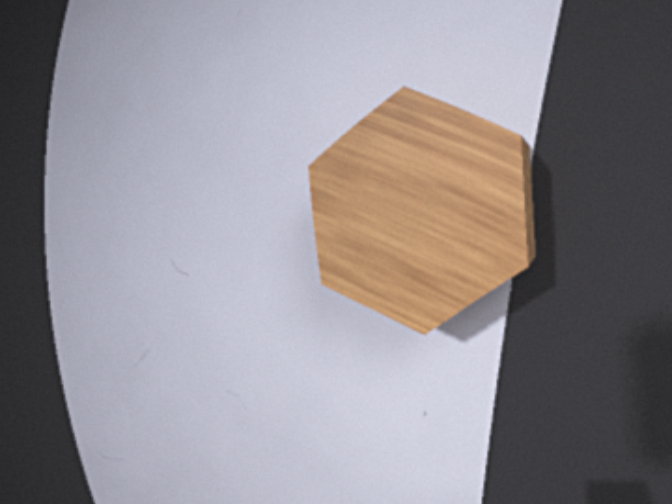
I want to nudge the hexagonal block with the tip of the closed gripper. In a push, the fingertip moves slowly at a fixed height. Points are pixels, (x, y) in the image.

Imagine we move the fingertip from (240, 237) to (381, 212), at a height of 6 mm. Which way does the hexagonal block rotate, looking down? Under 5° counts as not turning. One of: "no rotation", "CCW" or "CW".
no rotation
